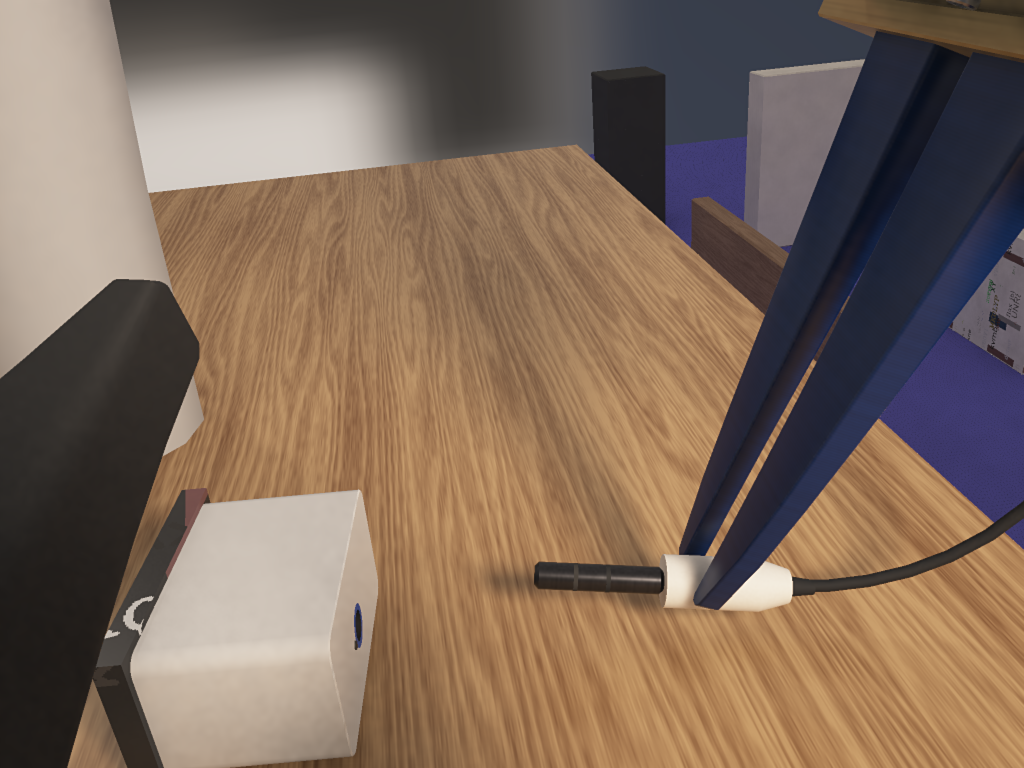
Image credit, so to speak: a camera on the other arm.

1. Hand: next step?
Tilt the gripped part's tail end 8 degrees up in the image, pivoting on its tip. Shift the gripped part 7.6 mm down in the image and 5.3 mm towards the camera. Then push it straight in.
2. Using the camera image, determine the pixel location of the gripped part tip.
(534, 575)
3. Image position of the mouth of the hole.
(358, 625)
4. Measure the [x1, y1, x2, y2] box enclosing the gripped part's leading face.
[533, 565, 534, 584]
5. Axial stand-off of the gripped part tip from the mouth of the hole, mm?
40.6 mm
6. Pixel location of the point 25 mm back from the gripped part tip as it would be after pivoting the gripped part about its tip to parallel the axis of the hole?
(640, 565)
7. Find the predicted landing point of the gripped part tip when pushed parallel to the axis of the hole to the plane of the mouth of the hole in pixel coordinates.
(361, 590)
